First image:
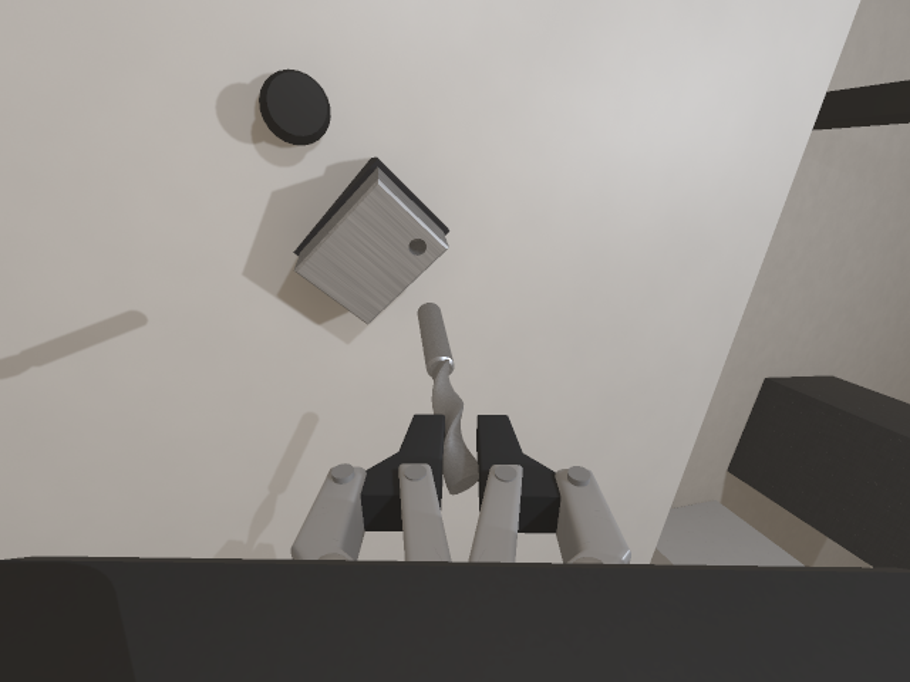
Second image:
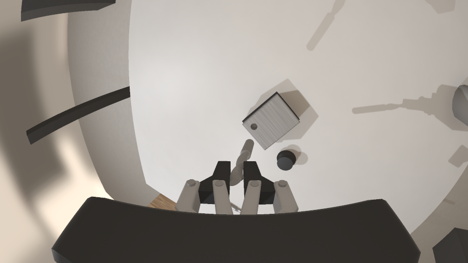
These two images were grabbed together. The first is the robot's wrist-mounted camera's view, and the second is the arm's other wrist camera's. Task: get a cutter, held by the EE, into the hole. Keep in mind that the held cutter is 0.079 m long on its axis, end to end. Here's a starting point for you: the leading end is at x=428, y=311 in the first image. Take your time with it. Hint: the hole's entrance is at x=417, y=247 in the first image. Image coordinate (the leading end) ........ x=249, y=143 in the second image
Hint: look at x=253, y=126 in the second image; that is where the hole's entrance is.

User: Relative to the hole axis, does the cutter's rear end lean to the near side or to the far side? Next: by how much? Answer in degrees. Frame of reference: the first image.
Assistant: 0°
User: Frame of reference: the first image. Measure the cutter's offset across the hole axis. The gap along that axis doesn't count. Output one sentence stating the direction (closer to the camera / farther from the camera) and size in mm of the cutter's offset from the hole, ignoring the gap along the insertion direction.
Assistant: The cutter is 2.5 mm closer to the camera.
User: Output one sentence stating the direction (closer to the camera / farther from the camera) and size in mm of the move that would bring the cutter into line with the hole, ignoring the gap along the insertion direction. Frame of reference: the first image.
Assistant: Move it 2.5 mm farther from the camera.
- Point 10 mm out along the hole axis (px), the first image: x=419, y=254
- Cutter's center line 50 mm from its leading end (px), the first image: x=447, y=401
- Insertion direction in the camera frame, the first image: [-0.15, -0.56, 0.81]
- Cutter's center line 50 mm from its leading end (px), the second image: x=242, y=162
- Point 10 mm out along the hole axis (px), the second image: x=253, y=128
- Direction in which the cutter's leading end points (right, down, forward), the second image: [0.19, -0.22, 0.96]
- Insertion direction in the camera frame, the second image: [0.19, -0.23, 0.96]
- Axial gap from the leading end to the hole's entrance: 69.7 mm
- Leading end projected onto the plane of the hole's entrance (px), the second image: x=254, y=128
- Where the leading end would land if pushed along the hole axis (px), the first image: x=414, y=242
